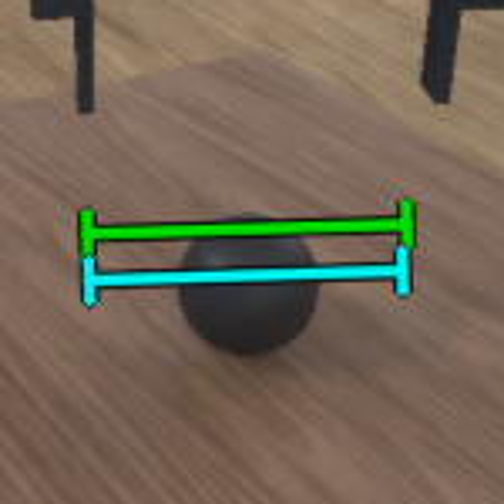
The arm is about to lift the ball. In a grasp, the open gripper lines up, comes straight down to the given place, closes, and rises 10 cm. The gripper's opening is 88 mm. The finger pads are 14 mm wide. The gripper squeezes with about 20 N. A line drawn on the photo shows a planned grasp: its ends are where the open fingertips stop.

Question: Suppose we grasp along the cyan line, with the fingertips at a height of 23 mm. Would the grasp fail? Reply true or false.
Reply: false
